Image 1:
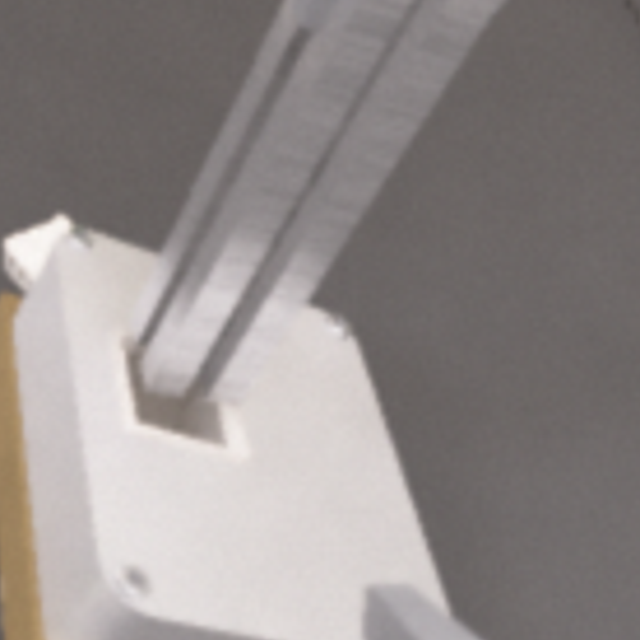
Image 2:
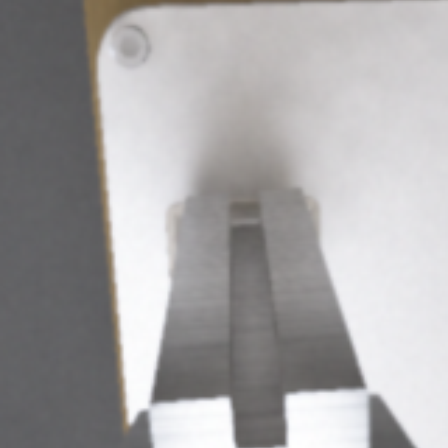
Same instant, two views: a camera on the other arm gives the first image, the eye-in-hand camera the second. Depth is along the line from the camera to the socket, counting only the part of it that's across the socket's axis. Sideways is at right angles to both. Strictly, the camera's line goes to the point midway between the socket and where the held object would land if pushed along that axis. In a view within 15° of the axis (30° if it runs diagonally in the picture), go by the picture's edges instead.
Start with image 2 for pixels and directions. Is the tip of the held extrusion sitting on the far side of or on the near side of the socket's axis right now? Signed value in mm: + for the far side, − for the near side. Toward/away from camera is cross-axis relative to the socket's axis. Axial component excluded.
-6
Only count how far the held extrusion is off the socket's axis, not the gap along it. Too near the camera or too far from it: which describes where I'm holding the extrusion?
Too near the camera.
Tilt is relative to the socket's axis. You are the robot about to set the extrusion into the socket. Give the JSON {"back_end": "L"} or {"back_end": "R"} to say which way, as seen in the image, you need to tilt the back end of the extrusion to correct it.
{"back_end": "R"}
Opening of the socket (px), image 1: [181, 392]
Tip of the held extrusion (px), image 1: [184, 361]
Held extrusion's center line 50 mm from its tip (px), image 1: [313, 132]
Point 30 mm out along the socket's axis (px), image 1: [267, 272]
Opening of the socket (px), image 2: [245, 278]
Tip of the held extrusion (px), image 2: [247, 248]
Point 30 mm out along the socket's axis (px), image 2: [269, 334]
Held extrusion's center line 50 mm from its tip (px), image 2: [255, 356]
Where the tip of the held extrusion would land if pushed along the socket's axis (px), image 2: [245, 245]
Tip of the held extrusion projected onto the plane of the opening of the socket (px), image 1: [177, 371]
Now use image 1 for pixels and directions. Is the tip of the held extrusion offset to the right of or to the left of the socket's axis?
Left
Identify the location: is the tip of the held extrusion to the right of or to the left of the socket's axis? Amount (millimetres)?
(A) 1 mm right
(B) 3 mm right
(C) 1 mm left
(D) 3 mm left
D
